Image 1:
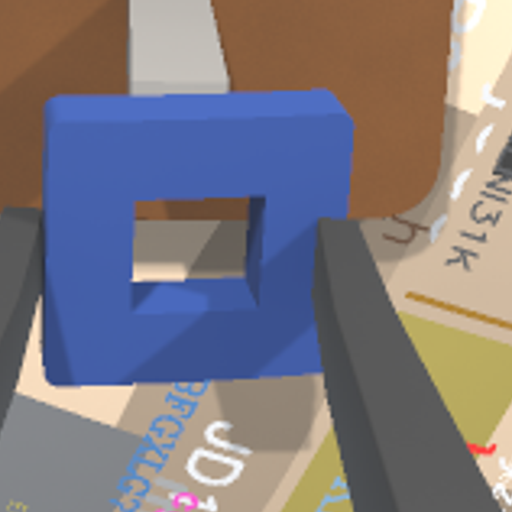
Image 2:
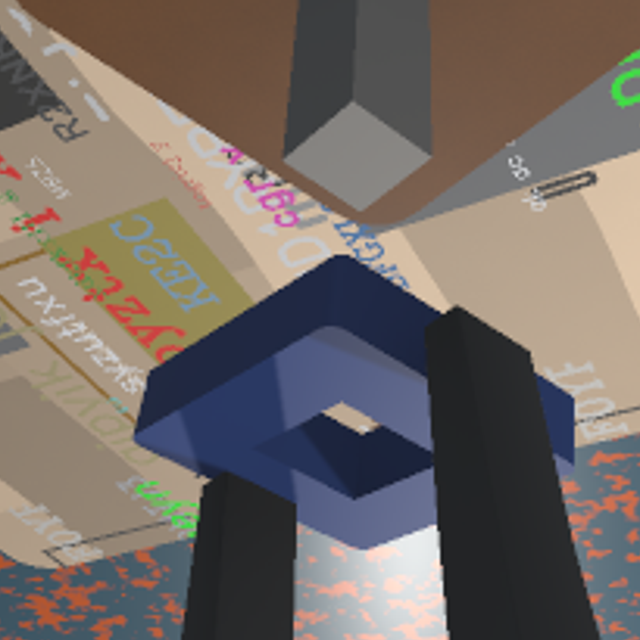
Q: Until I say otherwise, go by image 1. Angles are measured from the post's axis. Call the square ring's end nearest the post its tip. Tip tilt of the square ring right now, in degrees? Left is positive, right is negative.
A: +6.3°

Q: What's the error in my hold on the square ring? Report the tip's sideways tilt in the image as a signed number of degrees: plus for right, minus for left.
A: -6.3°

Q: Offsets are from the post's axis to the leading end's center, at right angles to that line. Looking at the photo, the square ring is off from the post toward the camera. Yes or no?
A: Yes

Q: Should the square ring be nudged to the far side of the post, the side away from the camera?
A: Yes

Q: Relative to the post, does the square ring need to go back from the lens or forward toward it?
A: Back from the lens, 1.2 mm.
